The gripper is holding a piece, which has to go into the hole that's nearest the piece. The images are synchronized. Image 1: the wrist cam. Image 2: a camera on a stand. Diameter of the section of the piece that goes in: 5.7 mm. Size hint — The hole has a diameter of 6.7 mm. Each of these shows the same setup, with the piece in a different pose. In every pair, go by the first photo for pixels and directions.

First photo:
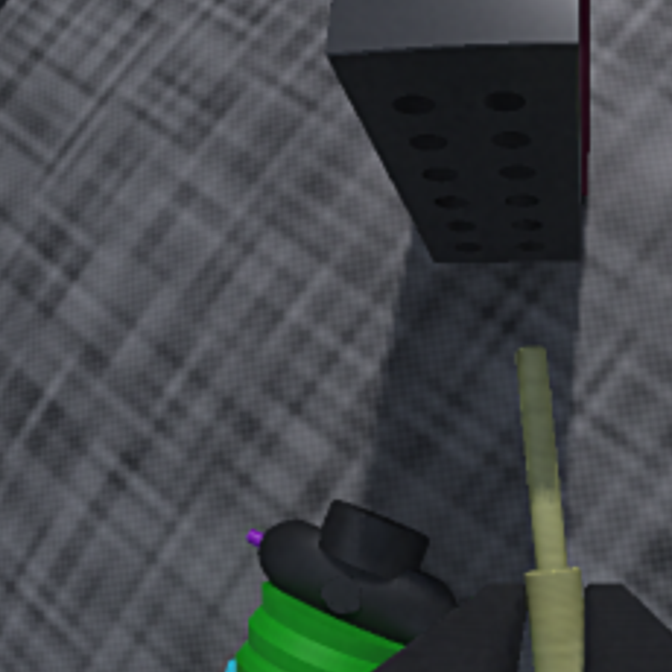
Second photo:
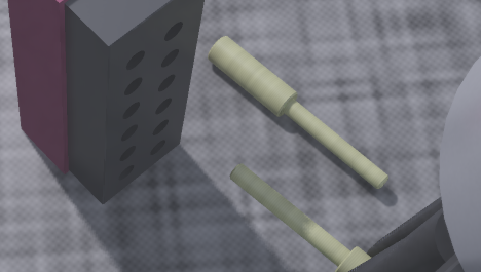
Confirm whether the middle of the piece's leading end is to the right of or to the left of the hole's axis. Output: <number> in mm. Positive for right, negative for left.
1.9
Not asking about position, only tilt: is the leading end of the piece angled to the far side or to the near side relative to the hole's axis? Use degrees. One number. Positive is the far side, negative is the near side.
0
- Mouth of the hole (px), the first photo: (522, 200)
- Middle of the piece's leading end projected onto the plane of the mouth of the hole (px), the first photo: (532, 203)

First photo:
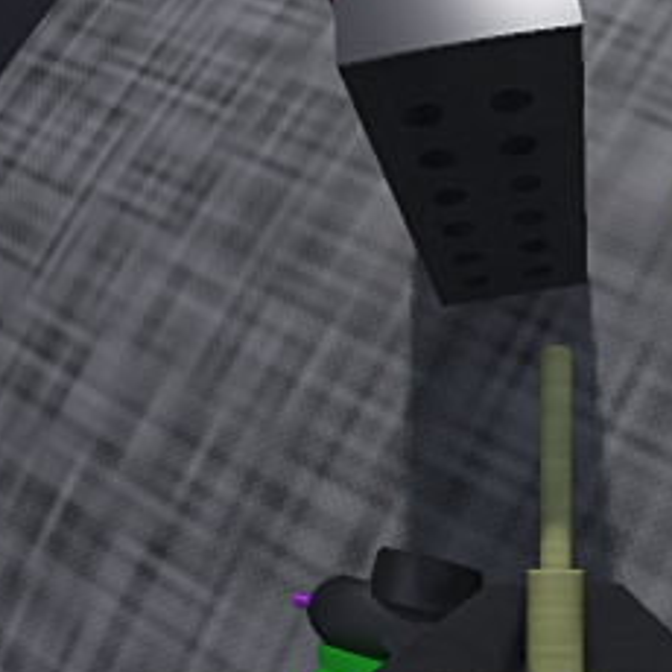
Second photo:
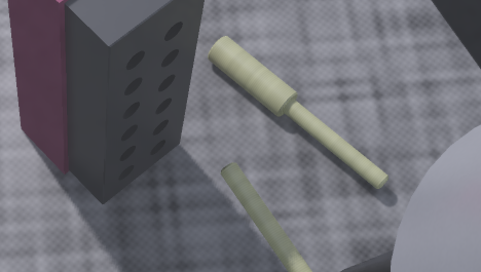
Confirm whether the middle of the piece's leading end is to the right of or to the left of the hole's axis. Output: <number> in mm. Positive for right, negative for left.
1.2
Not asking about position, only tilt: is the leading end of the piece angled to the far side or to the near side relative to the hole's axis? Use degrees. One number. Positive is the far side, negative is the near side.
-6
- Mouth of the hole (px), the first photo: (529, 217)
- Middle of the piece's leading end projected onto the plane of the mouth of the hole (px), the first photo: (536, 221)

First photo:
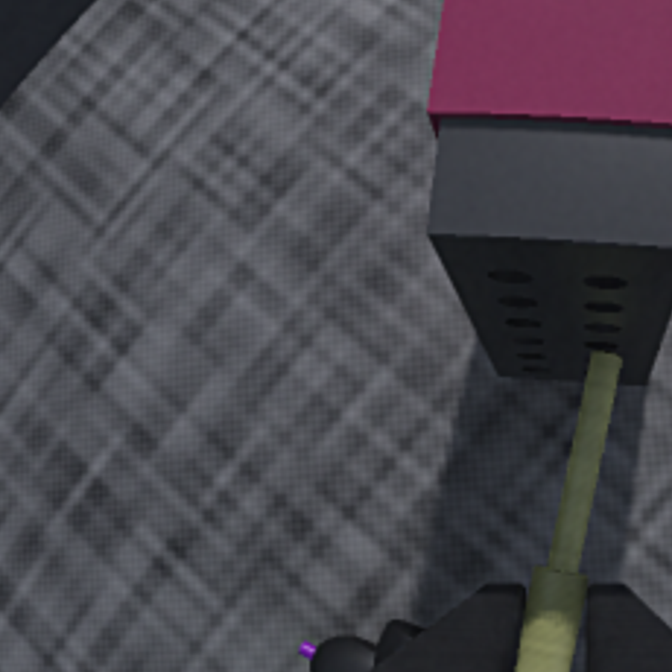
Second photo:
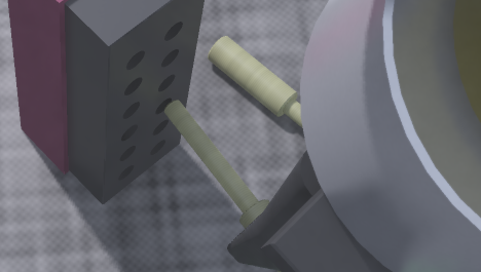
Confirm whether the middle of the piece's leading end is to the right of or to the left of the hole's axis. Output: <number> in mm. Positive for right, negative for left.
1.3
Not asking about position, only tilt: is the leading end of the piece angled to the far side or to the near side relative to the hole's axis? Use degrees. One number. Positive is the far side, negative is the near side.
0
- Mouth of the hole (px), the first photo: (600, 345)
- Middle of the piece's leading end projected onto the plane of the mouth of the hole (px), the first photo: (608, 344)
